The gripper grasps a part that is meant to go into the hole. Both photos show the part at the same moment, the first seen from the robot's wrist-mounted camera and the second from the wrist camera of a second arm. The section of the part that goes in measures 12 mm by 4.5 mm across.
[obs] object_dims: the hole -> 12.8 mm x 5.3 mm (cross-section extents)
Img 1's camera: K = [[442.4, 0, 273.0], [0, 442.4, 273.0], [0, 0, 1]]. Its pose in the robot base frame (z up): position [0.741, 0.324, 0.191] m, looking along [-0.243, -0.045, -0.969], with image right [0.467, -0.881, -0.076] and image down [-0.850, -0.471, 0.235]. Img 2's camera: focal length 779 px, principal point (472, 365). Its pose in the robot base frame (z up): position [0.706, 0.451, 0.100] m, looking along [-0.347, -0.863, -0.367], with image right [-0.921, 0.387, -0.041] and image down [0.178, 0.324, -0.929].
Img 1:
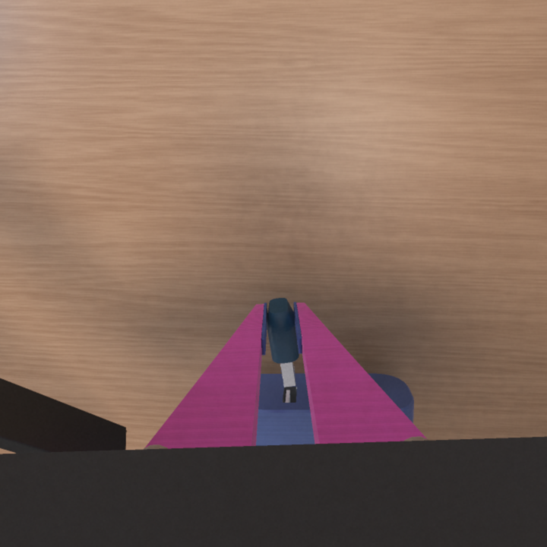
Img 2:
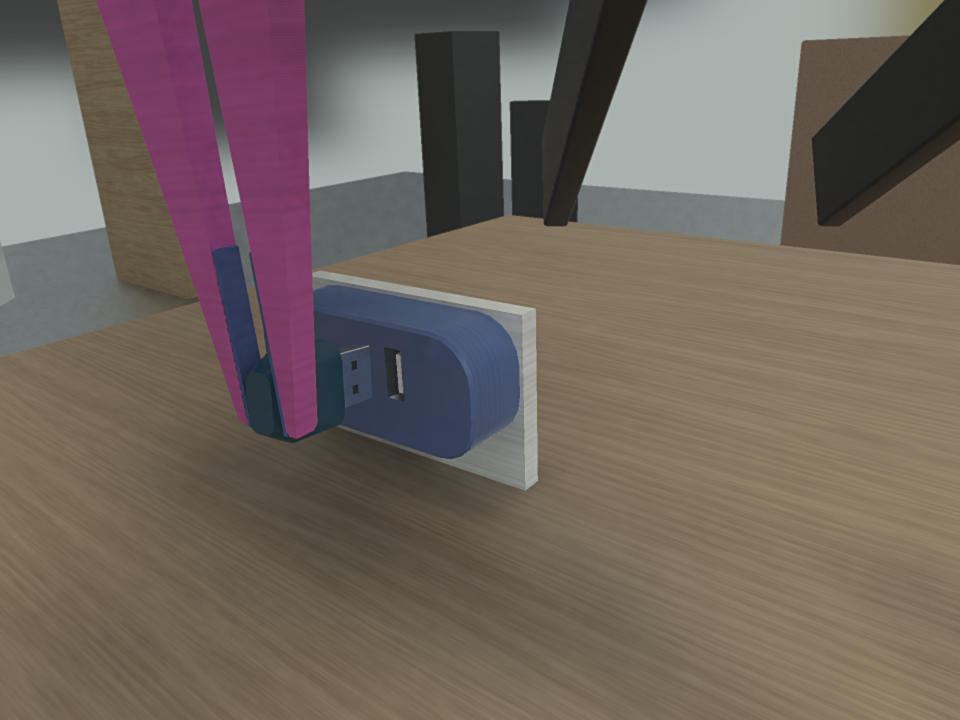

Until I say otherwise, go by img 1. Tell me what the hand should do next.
Swing the part's tail end 6° right and 8° to the far side, pivoting on its leading end. Turn it 4° clockwise, as seen from its tail end. Move the part 4.1 mm to the far side. Then push it straight in.
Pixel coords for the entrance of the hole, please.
(289, 394)
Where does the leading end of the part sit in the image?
(289, 377)
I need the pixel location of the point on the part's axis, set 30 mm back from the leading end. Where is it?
(278, 306)
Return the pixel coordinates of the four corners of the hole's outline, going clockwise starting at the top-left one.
(284, 386), (296, 386), (296, 402), (282, 402)
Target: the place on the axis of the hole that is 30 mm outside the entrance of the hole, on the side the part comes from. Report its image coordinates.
(287, 322)
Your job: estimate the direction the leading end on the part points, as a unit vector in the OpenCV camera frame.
[0.14, 0.92, 0.36]
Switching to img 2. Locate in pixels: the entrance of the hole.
(394, 374)
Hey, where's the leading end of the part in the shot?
(363, 370)
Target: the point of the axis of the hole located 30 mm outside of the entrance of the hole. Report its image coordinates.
(295, 422)
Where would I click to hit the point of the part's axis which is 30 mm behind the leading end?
(262, 403)
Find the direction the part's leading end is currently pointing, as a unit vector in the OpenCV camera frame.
[0.53, -0.20, 0.83]
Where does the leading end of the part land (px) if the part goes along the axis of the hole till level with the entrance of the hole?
(392, 357)
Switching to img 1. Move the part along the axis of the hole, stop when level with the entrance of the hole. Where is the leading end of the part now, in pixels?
(290, 399)
